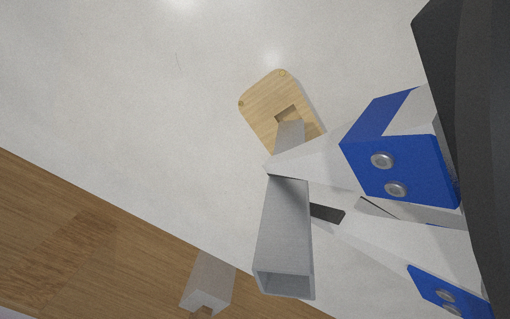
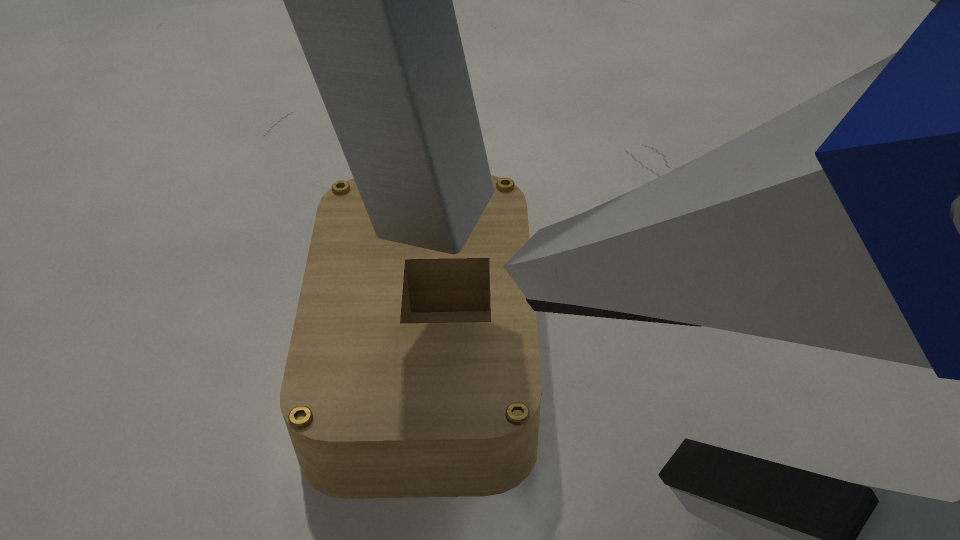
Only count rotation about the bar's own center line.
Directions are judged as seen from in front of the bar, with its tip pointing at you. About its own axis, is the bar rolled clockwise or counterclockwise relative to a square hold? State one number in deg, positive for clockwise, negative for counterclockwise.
-25

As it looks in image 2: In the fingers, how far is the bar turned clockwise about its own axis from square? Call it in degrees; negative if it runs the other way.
25

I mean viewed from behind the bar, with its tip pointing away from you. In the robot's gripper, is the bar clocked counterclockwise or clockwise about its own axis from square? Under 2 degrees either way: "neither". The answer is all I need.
Clockwise

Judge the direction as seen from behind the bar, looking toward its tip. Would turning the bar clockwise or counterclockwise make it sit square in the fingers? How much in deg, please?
25 degrees counterclockwise
